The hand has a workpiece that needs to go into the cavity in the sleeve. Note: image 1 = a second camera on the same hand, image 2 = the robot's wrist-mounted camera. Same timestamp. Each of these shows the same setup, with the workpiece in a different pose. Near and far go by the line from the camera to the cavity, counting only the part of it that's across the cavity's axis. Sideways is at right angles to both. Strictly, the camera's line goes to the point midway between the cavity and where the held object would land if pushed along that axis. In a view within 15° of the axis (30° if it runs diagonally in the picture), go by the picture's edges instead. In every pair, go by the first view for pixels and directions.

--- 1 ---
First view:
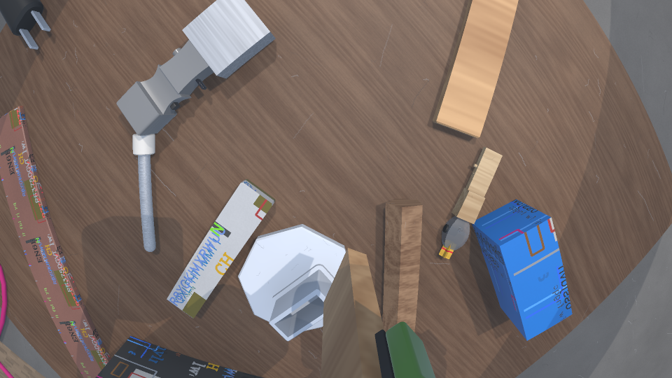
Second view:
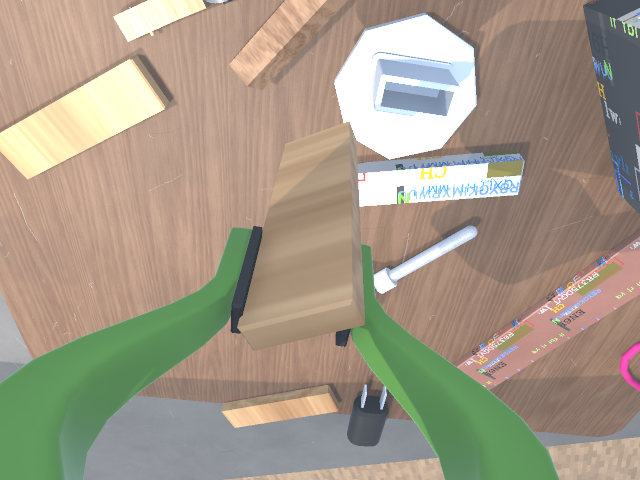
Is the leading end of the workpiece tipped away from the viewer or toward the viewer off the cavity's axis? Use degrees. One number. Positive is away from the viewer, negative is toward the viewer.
-0.1
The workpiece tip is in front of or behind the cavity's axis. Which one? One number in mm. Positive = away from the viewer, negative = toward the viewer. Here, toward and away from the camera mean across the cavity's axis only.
-30
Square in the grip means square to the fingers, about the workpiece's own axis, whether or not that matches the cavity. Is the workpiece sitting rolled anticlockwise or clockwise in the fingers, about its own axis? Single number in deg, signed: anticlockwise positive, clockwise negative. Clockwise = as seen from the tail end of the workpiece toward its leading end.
29.4
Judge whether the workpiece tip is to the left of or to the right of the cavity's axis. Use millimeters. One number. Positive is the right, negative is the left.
15
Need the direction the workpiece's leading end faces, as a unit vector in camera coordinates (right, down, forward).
[-0.01, -0.20, 0.98]

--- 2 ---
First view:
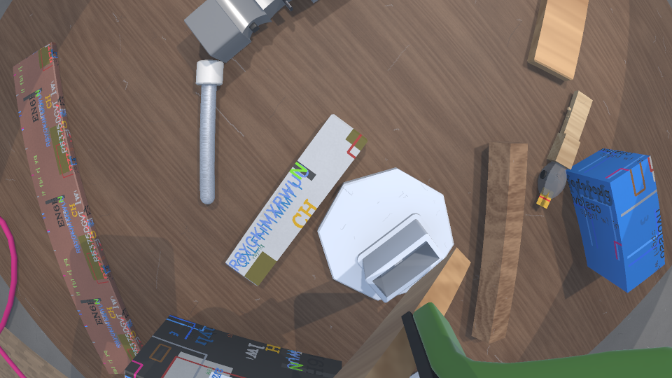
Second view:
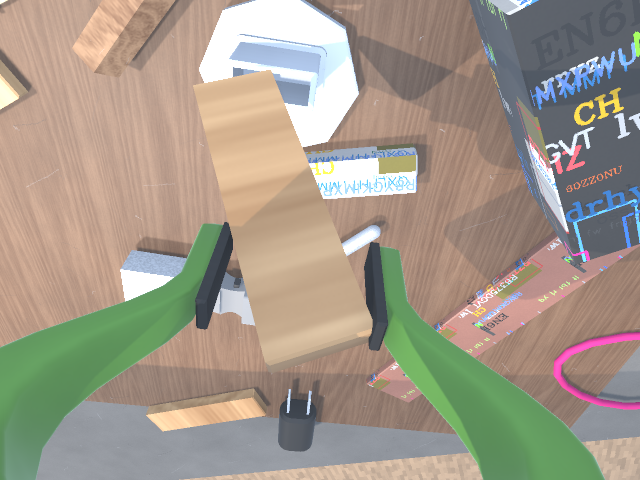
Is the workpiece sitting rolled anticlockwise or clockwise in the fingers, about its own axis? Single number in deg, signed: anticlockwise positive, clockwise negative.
6.9
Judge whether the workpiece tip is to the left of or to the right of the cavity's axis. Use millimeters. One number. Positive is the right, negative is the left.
10
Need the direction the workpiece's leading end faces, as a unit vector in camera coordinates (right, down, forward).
[0.50, -0.18, 0.85]

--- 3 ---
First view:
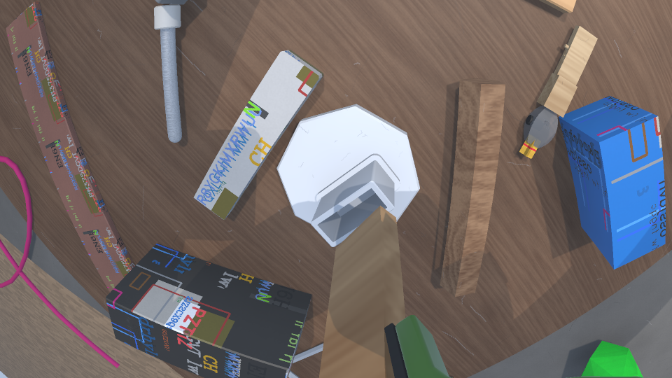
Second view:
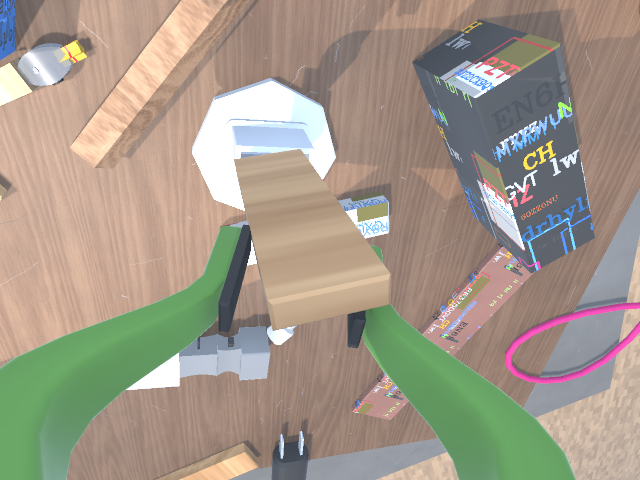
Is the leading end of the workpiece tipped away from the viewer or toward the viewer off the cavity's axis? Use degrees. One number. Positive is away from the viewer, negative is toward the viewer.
-4.3
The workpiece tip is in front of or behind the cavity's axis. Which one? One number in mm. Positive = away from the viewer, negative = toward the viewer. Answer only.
0
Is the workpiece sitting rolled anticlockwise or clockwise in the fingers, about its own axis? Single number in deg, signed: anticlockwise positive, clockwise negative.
13.6
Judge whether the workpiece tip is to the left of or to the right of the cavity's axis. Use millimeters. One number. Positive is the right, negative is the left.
5
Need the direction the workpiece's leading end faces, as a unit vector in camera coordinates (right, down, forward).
[0.08, -0.49, 0.87]

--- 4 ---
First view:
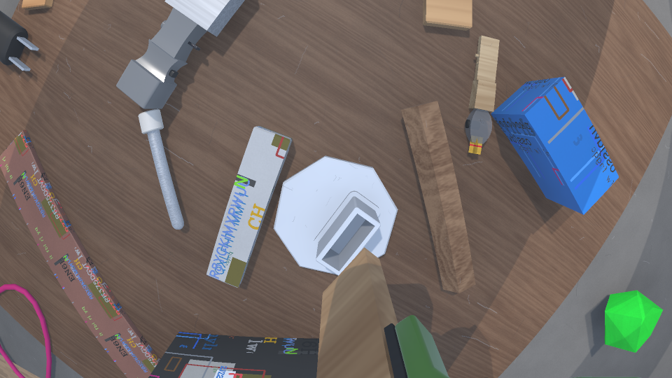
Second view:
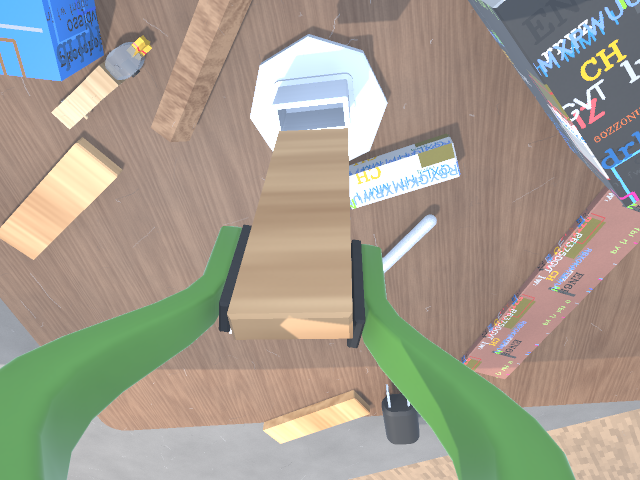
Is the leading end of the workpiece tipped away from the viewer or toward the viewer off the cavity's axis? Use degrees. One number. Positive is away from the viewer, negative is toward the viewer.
0.0
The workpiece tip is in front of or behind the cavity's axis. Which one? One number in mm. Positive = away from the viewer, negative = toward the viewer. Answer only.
3
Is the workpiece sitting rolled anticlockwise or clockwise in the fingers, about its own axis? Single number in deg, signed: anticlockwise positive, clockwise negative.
11.6
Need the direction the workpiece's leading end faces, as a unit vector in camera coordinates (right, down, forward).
[0.00, -0.20, 0.98]

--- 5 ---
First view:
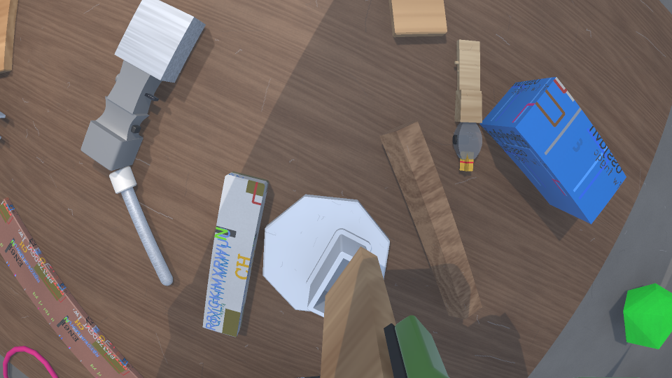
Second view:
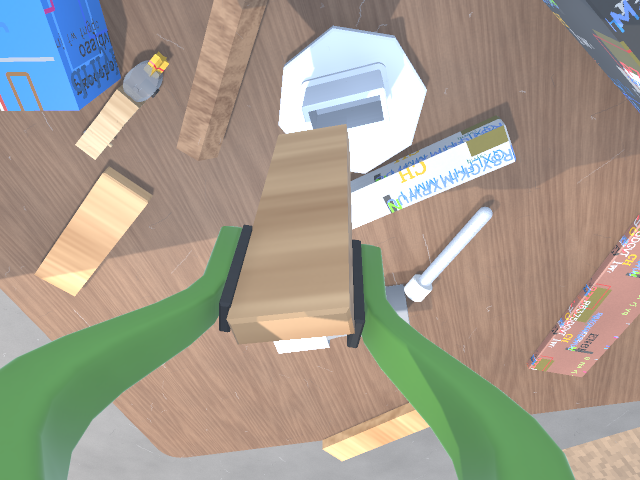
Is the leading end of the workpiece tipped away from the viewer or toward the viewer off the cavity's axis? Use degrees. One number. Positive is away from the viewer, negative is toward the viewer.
0.1
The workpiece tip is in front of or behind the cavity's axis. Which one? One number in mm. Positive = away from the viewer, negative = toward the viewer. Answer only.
-10
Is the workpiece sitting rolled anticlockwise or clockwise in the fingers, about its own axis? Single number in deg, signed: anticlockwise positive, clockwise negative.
18.5
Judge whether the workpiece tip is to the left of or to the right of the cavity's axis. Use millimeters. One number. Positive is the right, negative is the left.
5
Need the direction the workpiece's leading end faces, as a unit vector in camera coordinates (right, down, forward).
[0.00, -0.20, 0.98]

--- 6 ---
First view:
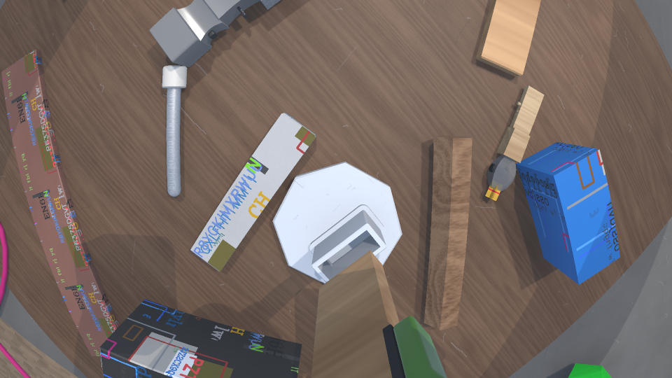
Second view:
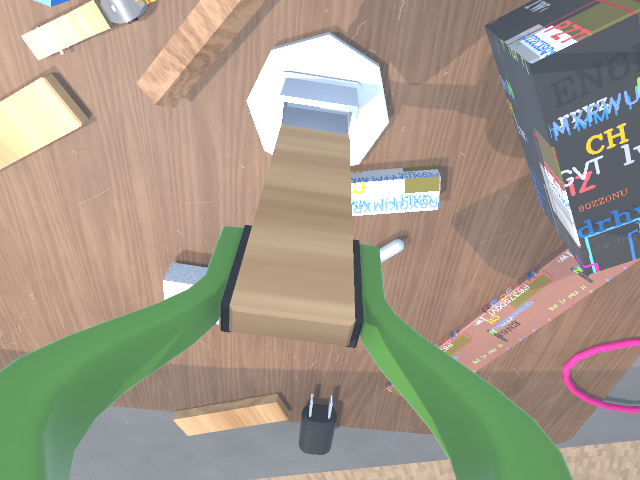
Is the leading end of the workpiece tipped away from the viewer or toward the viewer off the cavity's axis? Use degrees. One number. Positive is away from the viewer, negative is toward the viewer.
0.0
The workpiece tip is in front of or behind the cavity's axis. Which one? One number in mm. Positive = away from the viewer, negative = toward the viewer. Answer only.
0
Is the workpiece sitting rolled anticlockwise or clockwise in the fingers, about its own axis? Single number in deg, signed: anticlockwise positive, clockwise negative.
0.0
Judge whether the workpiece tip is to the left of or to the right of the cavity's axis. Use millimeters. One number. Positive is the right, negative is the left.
0
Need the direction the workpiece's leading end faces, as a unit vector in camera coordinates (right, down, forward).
[0.00, -0.20, 0.98]
